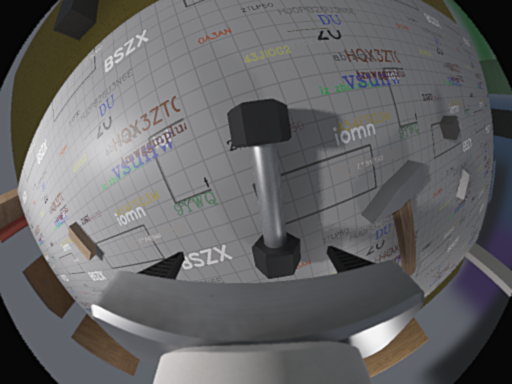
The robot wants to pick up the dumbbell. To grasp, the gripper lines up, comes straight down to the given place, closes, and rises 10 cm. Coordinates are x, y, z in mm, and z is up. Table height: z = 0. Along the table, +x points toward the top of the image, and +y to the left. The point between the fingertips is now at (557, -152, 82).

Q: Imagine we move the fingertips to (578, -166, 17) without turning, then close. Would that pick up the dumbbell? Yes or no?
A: Yes

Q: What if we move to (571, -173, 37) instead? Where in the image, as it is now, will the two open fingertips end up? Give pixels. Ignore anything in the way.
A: (220, 212) and (330, 207)

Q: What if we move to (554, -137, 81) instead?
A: (166, 254) and (306, 253)

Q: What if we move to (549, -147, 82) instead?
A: (179, 262) and (318, 258)

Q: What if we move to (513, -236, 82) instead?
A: (293, 294) and (386, 272)

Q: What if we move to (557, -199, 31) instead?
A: (249, 223) and (347, 216)

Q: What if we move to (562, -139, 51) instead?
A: (180, 227) and (299, 224)

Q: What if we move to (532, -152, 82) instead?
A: (191, 278) and (320, 273)

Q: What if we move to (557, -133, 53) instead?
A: (175, 233) and (292, 231)
